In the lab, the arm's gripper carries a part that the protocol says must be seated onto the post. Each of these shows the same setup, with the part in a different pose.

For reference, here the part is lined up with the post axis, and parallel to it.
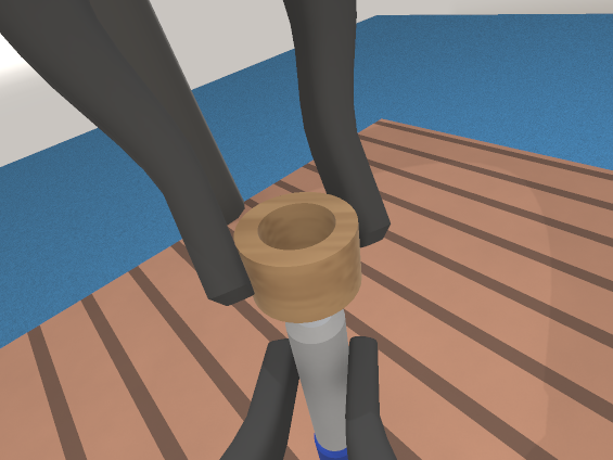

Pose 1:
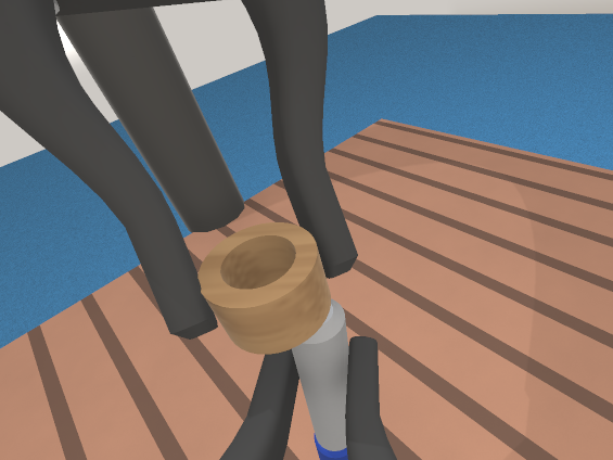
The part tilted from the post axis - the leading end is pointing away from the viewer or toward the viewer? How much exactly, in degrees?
1° away
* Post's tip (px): (314, 311)
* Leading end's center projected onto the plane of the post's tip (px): (282, 319)
